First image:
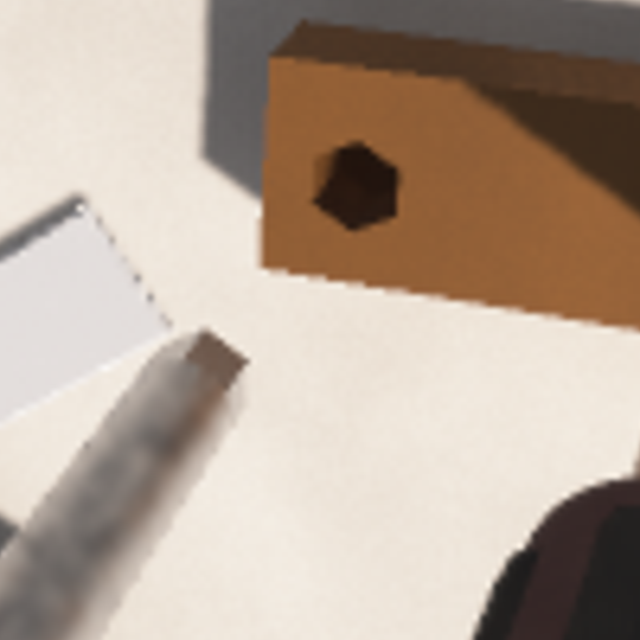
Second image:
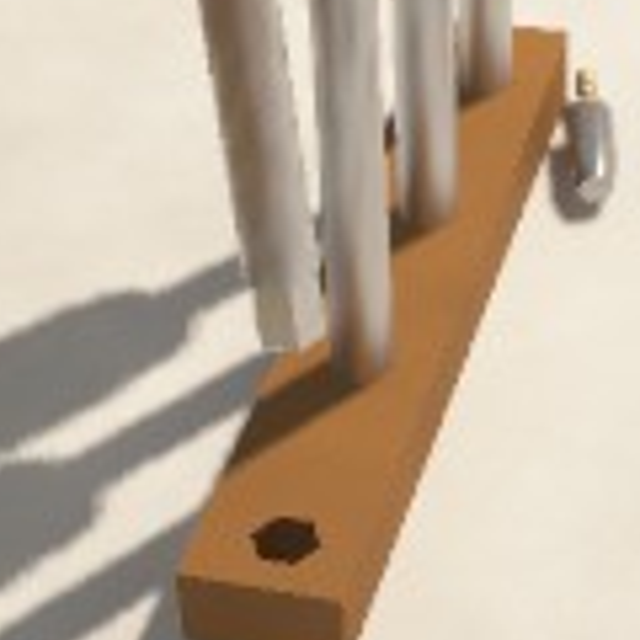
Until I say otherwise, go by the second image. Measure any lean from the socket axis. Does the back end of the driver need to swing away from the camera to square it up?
No

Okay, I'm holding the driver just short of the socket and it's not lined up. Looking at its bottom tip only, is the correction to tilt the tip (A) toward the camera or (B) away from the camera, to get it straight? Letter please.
B

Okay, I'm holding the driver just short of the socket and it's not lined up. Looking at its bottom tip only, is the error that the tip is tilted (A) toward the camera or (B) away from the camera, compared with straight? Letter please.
A

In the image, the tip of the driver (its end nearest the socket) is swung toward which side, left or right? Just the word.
right

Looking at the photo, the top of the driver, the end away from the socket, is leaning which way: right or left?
left

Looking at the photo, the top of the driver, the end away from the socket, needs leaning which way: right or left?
right

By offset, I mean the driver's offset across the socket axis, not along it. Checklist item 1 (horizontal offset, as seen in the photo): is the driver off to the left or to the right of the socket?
Right

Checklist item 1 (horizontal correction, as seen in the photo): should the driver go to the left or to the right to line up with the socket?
Left

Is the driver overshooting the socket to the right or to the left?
right

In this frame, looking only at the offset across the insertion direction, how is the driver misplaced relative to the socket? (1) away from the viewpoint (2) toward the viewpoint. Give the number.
2
